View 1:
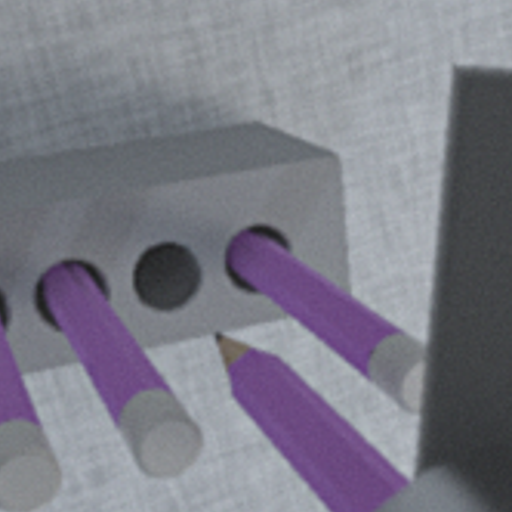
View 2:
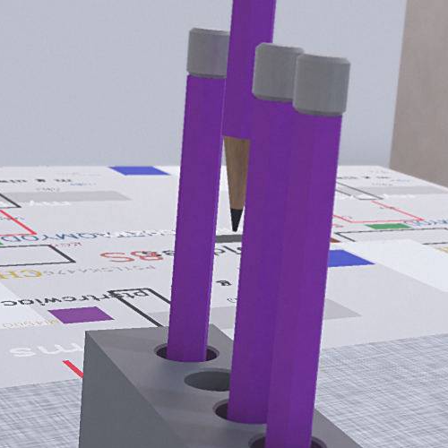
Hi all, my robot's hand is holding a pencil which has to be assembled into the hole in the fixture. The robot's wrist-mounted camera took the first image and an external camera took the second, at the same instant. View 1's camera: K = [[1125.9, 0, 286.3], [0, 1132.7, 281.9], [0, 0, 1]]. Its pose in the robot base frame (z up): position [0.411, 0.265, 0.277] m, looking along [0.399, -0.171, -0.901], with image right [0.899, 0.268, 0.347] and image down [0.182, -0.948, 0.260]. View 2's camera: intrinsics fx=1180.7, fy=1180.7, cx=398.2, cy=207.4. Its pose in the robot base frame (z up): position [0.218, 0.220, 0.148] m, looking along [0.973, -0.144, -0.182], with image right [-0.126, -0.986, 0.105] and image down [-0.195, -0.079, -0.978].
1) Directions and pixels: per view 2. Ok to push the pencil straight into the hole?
Yes. It's lined up and straight, so guide it straight in.
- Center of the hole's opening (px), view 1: [167, 277]
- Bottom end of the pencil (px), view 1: [216, 334]
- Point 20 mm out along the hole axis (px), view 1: [193, 303]
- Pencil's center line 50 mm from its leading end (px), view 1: [318, 443]
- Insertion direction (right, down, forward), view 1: [-0.35, -0.26, 0.90]
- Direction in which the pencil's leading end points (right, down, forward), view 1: [-0.35, -0.27, 0.90]
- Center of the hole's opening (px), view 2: [216, 379]
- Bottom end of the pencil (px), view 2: [234, 231]
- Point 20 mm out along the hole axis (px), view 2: [223, 296]
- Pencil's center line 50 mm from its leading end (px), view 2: [253, 9]
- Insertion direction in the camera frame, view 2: [-0.11, 0.98, 0.18]
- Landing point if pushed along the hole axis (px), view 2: [222, 378]
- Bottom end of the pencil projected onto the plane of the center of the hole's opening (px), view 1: [167, 284]
